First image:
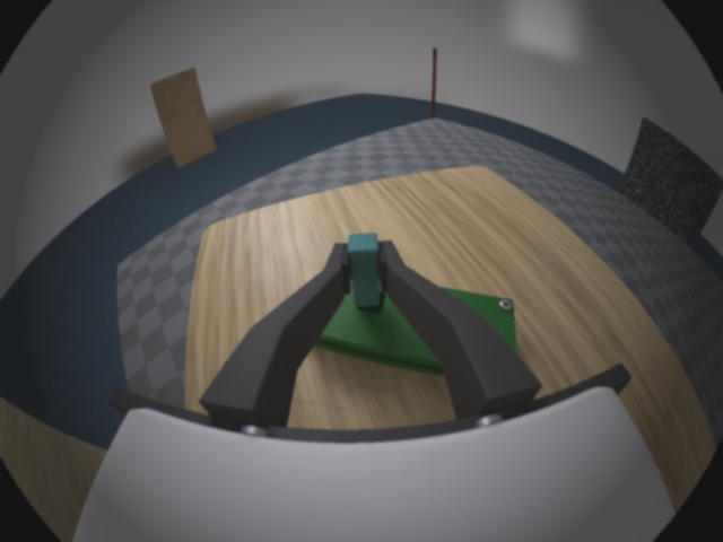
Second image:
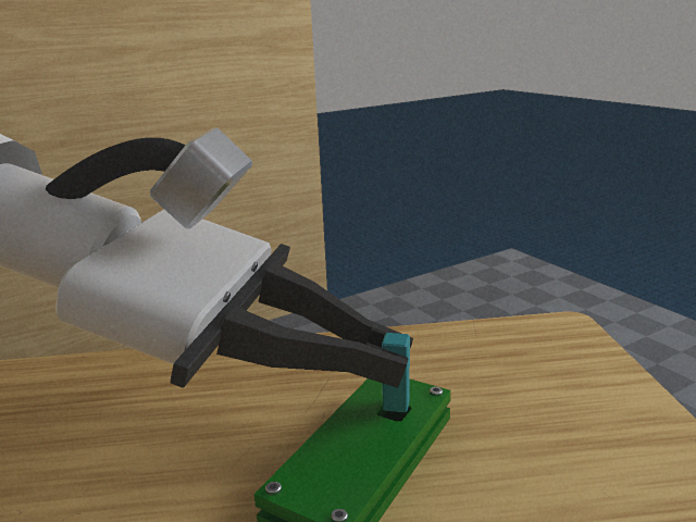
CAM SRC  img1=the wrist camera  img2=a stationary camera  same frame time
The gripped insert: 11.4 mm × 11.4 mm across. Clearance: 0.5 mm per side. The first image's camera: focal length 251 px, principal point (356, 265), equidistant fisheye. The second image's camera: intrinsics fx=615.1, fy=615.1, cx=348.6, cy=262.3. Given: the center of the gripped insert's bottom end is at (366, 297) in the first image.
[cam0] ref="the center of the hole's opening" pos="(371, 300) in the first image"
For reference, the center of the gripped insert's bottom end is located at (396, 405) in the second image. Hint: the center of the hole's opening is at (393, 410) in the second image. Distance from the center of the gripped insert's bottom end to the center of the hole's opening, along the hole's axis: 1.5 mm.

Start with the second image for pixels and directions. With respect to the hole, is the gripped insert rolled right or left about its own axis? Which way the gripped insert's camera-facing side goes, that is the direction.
right
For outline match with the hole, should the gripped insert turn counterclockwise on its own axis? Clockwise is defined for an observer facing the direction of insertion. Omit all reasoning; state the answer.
no
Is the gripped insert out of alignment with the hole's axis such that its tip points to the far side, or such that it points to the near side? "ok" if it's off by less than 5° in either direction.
ok
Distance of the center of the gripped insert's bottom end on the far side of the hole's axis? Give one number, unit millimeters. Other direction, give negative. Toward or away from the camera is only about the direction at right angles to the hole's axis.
2.0
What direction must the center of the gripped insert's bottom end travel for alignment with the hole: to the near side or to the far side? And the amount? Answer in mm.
near side, 2.0 mm
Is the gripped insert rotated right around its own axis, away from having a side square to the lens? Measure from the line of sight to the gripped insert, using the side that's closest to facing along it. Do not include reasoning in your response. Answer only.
no
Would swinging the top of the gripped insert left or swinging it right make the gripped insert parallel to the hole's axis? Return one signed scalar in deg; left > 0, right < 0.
0.2
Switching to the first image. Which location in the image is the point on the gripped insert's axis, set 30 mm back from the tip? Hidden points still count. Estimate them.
(363, 251)
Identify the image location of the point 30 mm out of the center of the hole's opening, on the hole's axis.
(370, 255)
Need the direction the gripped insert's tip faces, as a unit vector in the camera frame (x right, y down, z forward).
[0.07, 0.70, 0.71]
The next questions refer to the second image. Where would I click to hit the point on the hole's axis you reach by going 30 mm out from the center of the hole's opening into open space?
(393, 354)
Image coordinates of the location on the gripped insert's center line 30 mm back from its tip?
(395, 349)
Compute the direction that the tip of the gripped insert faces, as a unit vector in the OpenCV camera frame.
[0.03, 0.93, 0.37]
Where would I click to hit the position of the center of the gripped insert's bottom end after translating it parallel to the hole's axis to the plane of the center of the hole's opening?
(396, 408)
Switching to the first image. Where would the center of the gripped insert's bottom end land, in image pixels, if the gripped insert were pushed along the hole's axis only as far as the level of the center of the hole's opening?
(366, 299)
